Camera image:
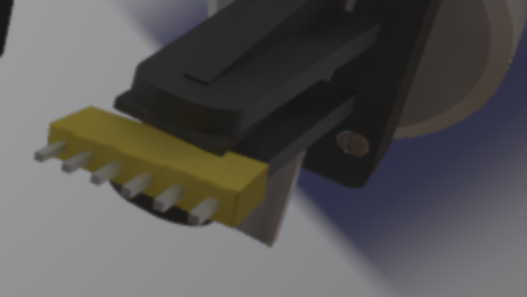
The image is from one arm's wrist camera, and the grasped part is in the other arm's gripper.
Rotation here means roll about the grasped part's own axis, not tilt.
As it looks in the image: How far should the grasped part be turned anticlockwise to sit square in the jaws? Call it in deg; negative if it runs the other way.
-8
